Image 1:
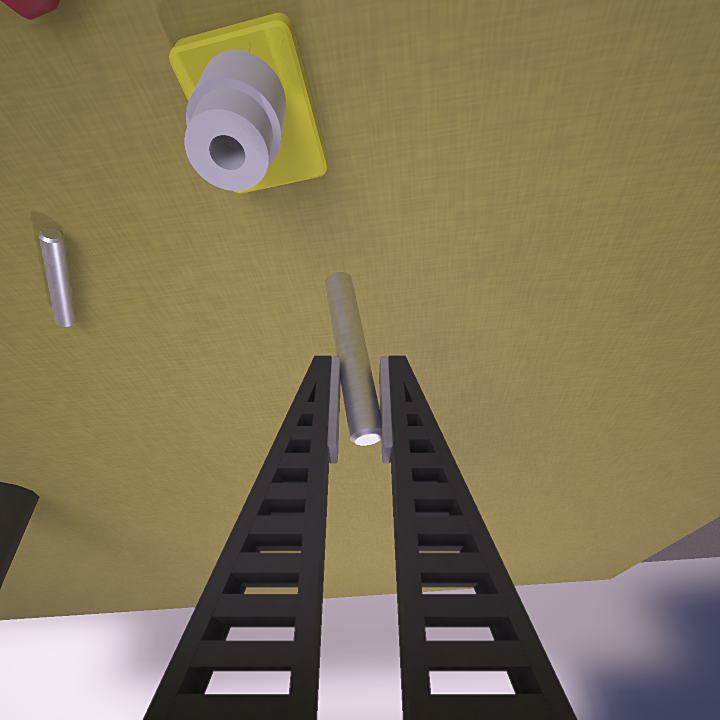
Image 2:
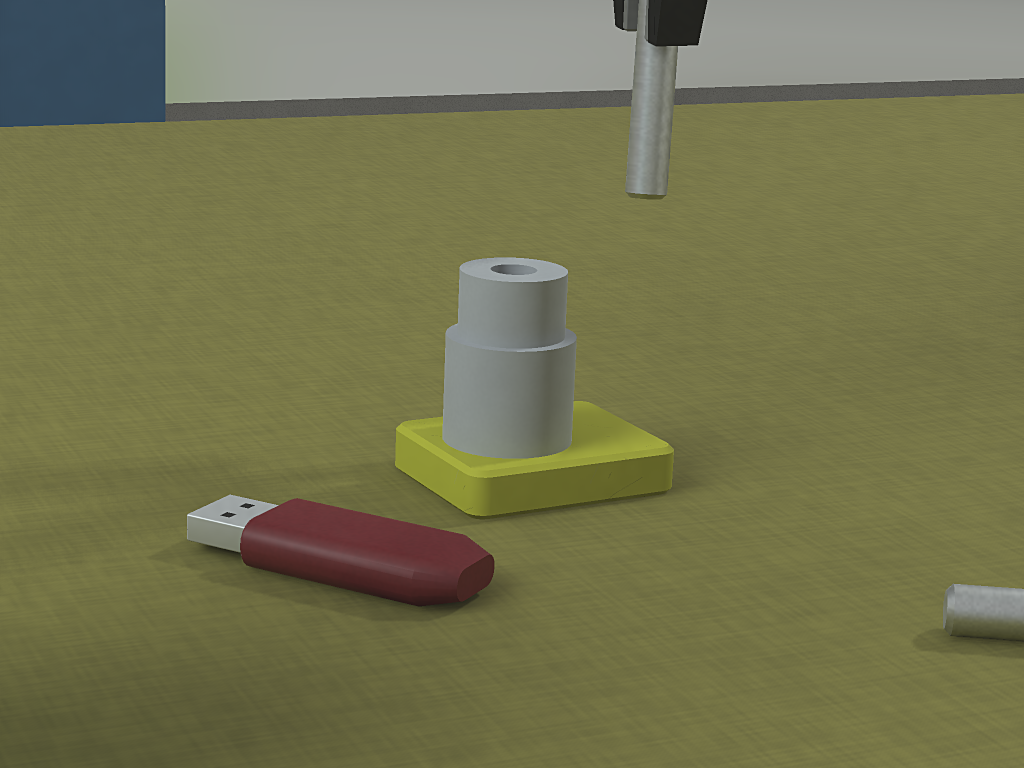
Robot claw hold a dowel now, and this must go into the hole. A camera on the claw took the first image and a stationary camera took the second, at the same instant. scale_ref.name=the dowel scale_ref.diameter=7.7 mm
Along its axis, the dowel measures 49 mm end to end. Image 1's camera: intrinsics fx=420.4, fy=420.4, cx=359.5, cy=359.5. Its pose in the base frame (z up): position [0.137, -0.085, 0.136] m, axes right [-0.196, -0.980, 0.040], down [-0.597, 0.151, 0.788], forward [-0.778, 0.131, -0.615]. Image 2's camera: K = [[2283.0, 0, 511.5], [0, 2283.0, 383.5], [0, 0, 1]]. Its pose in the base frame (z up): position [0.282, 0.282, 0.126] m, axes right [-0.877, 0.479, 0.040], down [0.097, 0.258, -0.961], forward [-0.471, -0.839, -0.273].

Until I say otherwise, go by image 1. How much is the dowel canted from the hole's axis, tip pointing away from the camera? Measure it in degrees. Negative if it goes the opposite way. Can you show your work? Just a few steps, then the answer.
Tip at (338, 279)
30 mm back along its center line: (354, 367)
If it were straight, that would be at (339, 364)
The difference has a component of 2.9 px away from the camera
At about 2.62 px/mm, that's 2.9 / 2.62 = 1.1 mm
Its tail end leans asin(1.1 / 30) = 2° that way, so its tip points towards the camera
Answer: -2
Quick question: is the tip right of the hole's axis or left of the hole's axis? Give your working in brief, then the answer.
Tip at (338, 279), hole at (227, 153)
Gap along the axis ≈ 6.9 mm
Pushed straight in, it lands at (338, 263)
Its miss has a component of 120.6 px right
Scale that way ≈ 3.93 px/mm
Offset = 120.6 / 3.93 = 30.7 mm
Answer: right
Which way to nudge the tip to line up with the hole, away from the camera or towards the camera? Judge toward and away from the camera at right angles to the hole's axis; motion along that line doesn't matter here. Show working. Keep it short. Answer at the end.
Image 1: tip at (338, 279), hole at (227, 153)
Image 2: tip at (645, 198), hole at (513, 269)
Let g be the gap along the axis, d the offset away from image 1's camera, and s the offset to the right in image 1
s ≈ 30.7 mm
In image 1 it looks 17.8 mm out along the axis: 0.48 g + 0.84 d - 0.25 s = 17.8
In image 2 it looks 14.0 mm out along the axis: 0.97 g + 0.02 d + 0.22 s = 14.0
Solving: g = 6.9 mm, d = 26.4 mm
Answer: towards
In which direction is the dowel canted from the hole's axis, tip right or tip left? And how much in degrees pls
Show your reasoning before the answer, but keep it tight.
Tip at (338, 279)
30 mm back along its center line: (354, 367)
If it were straight, that would be at (339, 364)
The difference has a component of 16.5 px right
At about 4.12 px/mm, that's 16.5 / 4.12 = 4.0 mm
Its tail end leans asin(4.0 / 30) = 8° that way, so its tip points left
Answer: 8 deg left
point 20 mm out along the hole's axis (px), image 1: (211, 201)
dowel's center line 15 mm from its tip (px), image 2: (651, 116)
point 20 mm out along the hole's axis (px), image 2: (518, 153)
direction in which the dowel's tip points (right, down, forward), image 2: [-0.07, 0.99, 0.14]
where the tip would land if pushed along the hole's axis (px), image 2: (643, 234)
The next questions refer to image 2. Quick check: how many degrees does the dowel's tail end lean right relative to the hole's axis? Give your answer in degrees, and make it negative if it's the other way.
1
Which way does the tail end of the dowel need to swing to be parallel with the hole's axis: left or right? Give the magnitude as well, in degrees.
1 deg left
